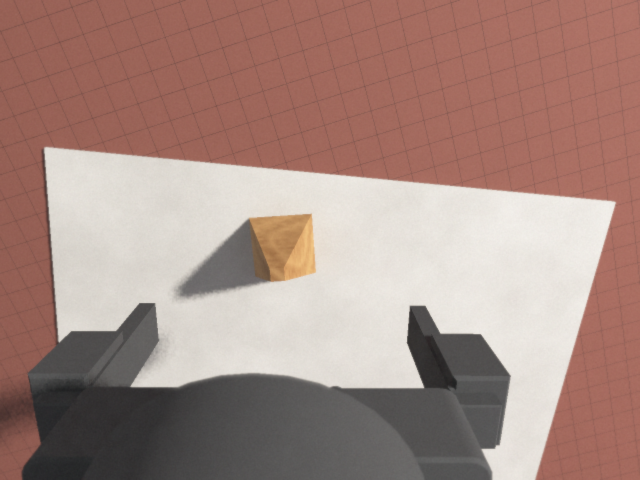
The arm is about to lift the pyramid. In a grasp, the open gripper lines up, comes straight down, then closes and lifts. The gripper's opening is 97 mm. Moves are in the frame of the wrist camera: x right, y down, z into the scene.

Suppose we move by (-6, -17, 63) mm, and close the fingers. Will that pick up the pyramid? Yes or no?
Yes

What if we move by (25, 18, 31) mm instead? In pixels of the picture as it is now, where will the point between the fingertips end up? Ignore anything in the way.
(344, 349)

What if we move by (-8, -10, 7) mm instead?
(264, 294)

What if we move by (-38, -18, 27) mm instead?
(204, 271)

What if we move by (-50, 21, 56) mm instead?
(194, 344)
